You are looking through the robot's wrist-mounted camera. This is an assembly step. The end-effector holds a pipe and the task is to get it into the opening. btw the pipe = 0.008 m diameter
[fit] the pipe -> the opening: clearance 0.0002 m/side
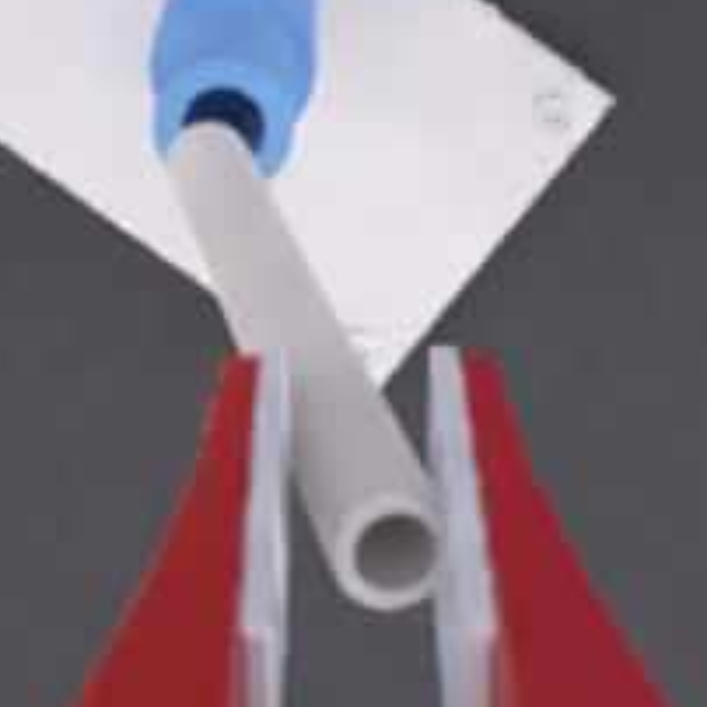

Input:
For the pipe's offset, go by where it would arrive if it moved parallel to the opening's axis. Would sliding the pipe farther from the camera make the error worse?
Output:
Yes
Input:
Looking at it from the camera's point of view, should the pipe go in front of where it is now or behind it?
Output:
front
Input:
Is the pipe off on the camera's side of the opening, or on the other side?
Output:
the other side
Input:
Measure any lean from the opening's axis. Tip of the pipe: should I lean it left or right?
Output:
Right.
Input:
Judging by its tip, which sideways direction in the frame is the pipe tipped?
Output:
Left
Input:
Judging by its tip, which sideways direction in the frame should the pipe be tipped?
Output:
Right
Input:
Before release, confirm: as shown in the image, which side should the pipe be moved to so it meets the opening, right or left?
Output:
Right
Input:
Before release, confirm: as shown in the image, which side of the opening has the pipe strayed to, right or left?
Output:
Left
